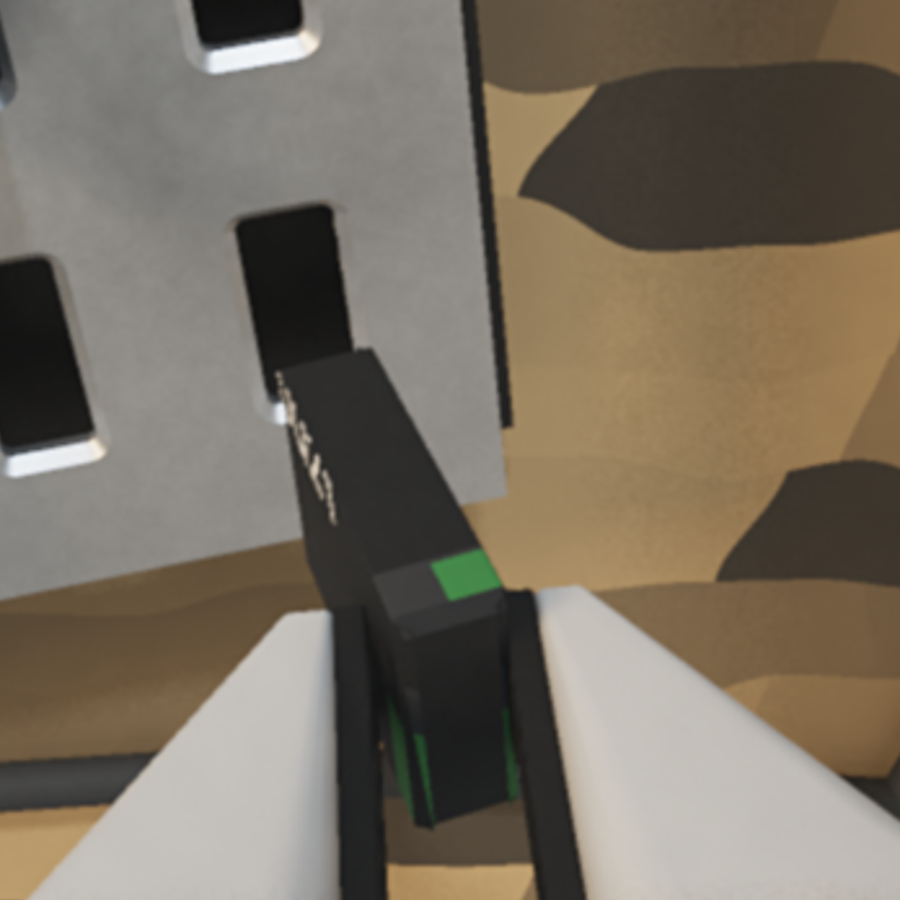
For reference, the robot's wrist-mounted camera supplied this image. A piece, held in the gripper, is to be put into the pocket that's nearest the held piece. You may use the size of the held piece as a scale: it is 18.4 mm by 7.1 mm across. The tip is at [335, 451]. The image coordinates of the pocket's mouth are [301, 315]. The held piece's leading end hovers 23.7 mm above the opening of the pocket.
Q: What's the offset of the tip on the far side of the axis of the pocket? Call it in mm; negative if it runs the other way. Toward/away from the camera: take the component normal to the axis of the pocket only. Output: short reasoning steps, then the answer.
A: Tip at [335, 451], pocket at [301, 315]
Gap along the axis ≈ 23.7 mm
Pushed straight in, it lands at [295, 283]
Its miss has a component of 32.6 px towards the camera
Scale that way ≈ 9.59 px/mm
Offset = 32.6 / 9.59 = 3.4 mm
Answer: -3.4

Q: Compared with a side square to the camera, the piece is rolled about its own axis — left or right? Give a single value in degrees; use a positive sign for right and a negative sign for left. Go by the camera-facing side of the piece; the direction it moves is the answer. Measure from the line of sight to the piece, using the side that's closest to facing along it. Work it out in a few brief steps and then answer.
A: Across its tip, its midline runs from [295, 461] to [375, 440]
Square to the camera, that would run from [297, 469] to [373, 432]
So it's rolled about 14° right
Answer: 14

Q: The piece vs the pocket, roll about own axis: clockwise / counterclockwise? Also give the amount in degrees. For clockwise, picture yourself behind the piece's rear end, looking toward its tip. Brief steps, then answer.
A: Across its tip, its midline runs from [295, 461] to [375, 440]
Matched to the pocket, that would run from [295, 462] to [374, 439]
So it's rolled about 1° clockwise
Answer: clockwise, 1 degree
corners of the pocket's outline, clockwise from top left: [233, 227], [334, 208], [363, 396], [269, 414]
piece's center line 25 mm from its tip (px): [447, 688]
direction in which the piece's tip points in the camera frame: [-0.30, -0.49, 0.82]
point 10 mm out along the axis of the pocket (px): [316, 381]
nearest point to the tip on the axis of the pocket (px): [341, 485]
